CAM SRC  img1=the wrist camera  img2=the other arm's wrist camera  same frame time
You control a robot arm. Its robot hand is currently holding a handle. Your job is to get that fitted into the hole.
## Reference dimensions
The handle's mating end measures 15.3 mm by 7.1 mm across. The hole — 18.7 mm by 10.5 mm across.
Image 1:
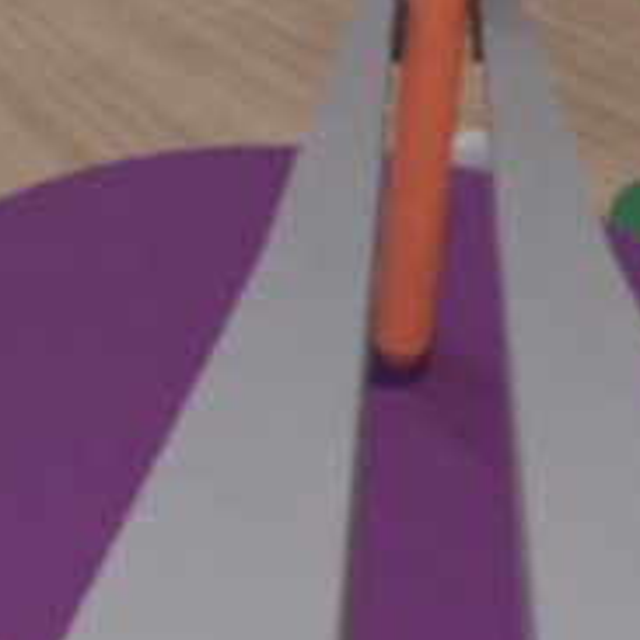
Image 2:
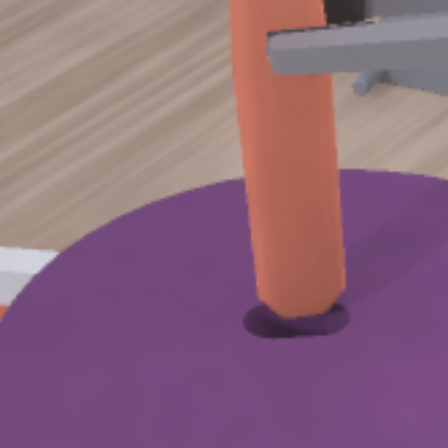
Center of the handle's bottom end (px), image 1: (399,346)
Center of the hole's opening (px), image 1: (391,345)
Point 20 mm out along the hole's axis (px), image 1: (399,220)
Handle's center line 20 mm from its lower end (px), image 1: (413,216)
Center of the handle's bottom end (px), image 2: (303,309)
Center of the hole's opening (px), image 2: (296,319)
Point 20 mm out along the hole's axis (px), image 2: (293,217)
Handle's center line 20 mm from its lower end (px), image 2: (294,205)
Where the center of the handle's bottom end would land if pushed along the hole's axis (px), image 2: (303,314)
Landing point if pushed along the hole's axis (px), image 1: (398,352)

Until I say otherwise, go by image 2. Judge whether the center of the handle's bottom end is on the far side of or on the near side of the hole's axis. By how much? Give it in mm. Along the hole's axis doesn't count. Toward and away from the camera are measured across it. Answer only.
1.2 mm to the far side

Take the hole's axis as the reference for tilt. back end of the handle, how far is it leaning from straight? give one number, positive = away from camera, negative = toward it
+1.7°

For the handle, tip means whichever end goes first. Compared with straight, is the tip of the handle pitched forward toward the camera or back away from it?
The tip is pitched forward toward the camera.

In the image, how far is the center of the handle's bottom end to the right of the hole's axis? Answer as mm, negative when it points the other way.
1.3

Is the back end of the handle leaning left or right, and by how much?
Left, 3.0°

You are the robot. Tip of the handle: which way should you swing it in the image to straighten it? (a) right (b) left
b

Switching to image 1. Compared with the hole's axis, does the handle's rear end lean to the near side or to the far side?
Far side

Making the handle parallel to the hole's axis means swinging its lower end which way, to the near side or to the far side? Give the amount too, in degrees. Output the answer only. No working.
2.8° to the far side
